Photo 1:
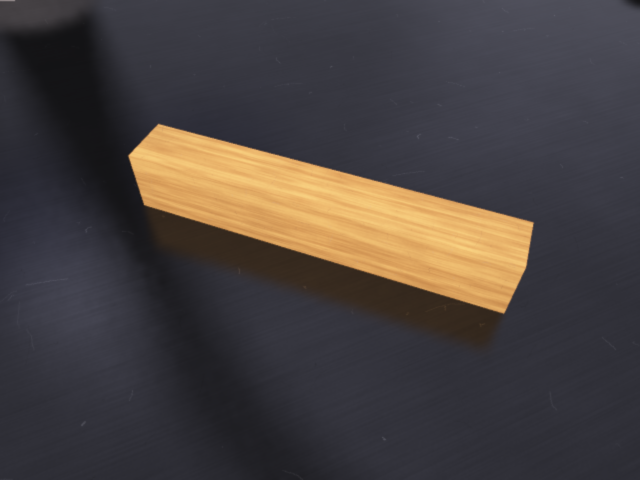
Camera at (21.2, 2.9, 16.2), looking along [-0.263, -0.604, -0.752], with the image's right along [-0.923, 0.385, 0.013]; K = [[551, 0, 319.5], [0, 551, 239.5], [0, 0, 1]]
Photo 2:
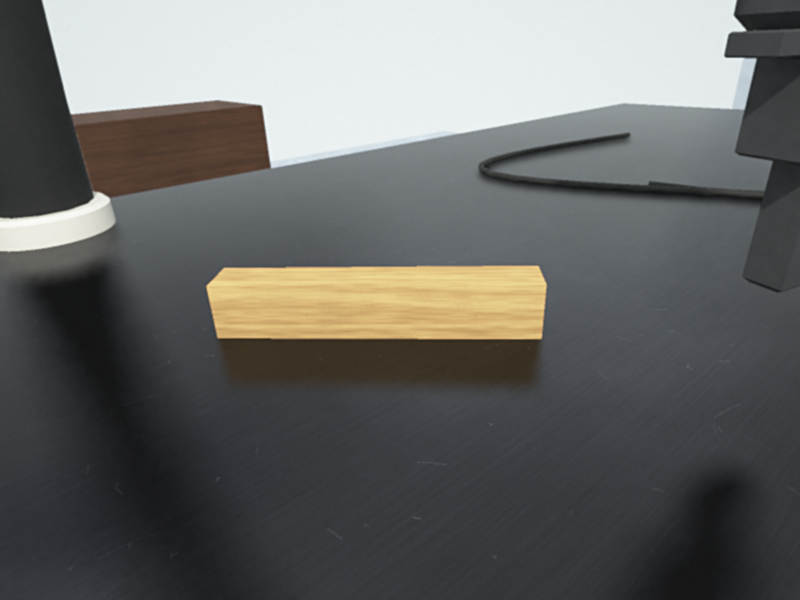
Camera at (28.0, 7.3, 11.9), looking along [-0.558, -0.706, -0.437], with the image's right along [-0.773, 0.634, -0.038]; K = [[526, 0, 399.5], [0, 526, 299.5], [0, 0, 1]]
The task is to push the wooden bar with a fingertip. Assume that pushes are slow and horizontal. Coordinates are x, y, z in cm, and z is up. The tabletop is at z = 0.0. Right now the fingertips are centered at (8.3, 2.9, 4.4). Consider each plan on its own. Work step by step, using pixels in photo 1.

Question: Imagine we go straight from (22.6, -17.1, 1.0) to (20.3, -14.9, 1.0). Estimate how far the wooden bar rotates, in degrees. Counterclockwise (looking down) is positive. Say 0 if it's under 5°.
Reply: Center of mass: (320, 212)
Path: (99, 155) to (167, 175)
The line of the push goes through the center of mass.
That leaves almost no lever to turn it.
Answer: 0

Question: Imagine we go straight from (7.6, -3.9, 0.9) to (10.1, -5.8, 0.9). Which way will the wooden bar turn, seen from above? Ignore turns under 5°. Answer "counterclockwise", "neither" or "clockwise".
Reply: Center of mass: (320, 212)
Path: (597, 282) to (504, 263)
Looking along the push, its line passes 0.3 cm left of the center of mass.
That leaves almost no lever to turn it.
Answer: neither
